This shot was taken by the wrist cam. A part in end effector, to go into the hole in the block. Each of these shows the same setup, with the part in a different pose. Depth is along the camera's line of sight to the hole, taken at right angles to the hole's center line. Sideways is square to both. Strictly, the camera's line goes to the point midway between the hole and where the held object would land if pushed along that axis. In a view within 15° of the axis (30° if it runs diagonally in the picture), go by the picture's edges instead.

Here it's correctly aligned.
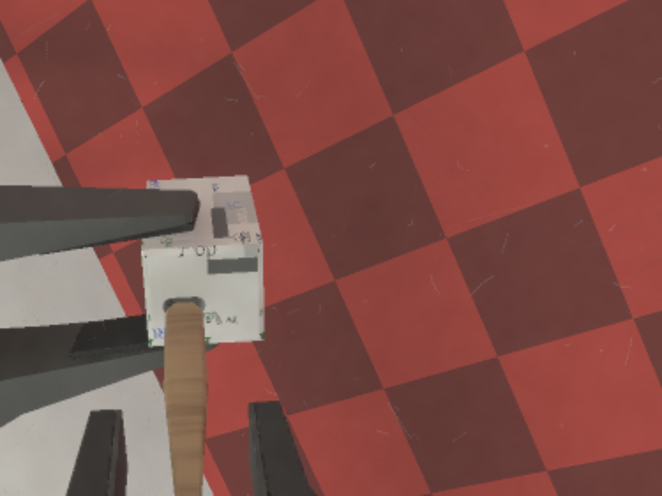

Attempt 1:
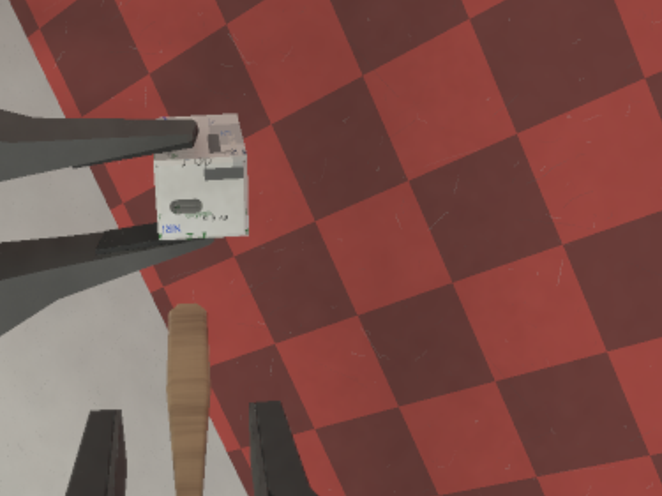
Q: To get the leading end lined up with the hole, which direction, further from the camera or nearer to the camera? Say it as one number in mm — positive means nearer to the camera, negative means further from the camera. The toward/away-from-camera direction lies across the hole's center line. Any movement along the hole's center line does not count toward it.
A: 0
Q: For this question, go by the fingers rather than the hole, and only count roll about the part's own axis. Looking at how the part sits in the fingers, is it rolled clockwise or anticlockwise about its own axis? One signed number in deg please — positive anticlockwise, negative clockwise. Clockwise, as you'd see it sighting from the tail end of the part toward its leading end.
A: 0
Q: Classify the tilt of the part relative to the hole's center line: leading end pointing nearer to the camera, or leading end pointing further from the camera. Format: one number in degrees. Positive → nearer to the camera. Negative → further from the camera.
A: 0

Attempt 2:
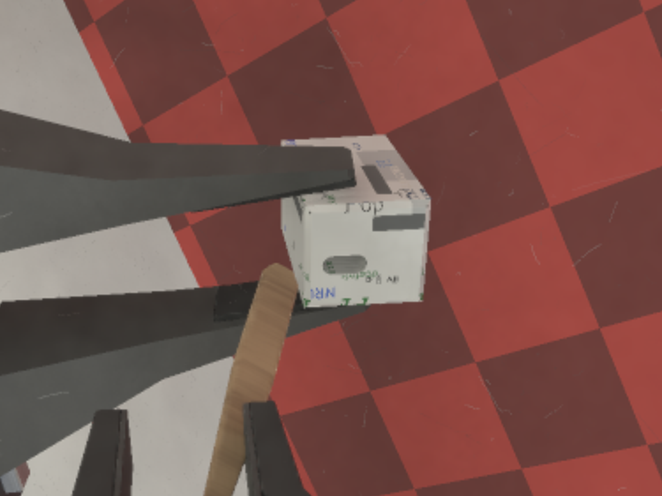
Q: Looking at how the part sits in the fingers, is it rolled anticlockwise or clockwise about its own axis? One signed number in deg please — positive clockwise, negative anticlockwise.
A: 27
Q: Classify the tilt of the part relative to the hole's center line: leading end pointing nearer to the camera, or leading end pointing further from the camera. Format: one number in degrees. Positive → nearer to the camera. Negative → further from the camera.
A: 4

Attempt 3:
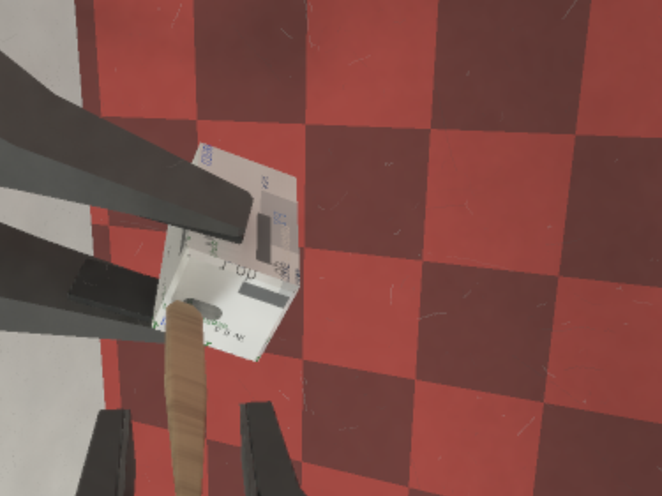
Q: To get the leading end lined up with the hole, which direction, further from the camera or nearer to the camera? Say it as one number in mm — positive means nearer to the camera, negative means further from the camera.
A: -1
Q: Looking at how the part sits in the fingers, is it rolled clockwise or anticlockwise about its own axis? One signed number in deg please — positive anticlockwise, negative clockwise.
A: -25
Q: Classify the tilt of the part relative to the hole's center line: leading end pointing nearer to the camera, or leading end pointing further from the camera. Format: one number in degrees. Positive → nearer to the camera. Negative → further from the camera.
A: -12
